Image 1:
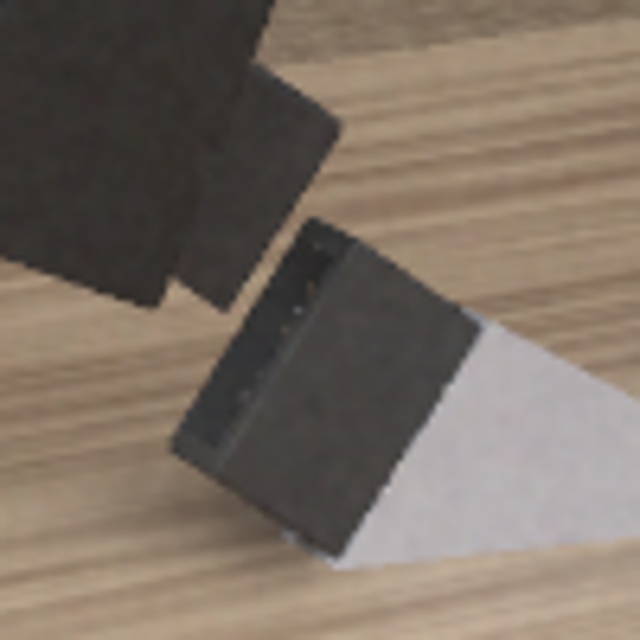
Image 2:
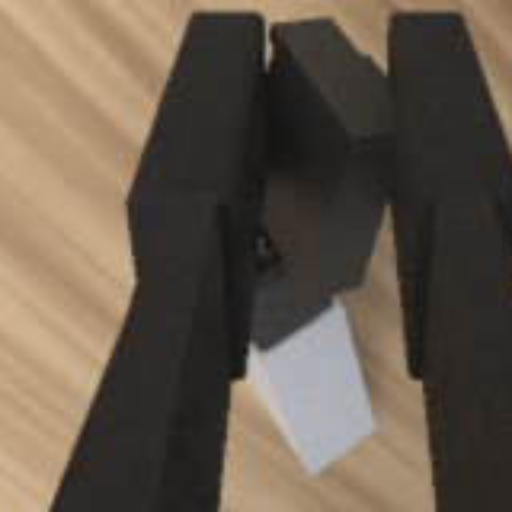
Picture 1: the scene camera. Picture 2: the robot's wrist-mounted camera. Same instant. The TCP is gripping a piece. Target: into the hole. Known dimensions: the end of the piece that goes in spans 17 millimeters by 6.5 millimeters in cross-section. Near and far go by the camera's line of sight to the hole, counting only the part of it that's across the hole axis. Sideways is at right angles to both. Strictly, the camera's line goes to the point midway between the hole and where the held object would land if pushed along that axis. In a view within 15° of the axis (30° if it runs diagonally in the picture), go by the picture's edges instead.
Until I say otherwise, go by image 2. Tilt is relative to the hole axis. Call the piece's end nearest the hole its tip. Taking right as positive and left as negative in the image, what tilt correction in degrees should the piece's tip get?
18°
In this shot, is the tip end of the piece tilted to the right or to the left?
It's tilted to the left.
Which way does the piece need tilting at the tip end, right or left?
Right
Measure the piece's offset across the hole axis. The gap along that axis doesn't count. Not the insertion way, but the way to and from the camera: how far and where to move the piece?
7 mm farther from the camera
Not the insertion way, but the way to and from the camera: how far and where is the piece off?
7 mm too close to the camera
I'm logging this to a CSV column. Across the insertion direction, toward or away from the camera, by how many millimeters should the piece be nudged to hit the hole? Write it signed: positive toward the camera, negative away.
-7
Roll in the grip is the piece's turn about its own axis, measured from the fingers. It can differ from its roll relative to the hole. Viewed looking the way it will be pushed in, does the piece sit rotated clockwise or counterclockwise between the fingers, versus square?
counterclockwise
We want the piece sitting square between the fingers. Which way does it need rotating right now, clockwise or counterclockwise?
It needs rotating clockwise, by 26°.
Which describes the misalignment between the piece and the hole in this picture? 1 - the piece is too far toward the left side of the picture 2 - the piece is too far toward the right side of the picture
2
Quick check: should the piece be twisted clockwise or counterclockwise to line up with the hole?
counterclockwise
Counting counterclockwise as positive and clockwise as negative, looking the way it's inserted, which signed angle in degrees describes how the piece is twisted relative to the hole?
-11°
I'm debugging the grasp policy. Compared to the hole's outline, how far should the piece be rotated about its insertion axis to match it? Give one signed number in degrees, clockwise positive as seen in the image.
-11°
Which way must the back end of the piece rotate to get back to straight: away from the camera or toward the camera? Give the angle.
Toward the camera, 7°
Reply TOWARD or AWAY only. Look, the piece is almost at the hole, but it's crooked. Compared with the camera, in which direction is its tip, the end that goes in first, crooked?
TOWARD
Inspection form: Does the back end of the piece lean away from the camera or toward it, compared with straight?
The back end leans 7° away from the camera.
